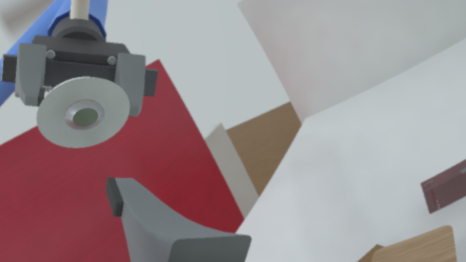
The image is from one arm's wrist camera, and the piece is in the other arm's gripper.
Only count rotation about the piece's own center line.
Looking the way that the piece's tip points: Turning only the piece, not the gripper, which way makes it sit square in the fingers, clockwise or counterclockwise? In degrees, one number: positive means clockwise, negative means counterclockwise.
-20
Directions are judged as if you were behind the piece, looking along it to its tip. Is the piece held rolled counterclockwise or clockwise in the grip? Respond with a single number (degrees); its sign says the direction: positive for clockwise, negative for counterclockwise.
20
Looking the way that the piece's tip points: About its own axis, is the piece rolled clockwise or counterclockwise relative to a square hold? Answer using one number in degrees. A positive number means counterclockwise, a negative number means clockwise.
-20
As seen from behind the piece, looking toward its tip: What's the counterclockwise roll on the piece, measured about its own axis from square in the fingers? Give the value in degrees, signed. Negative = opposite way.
-20
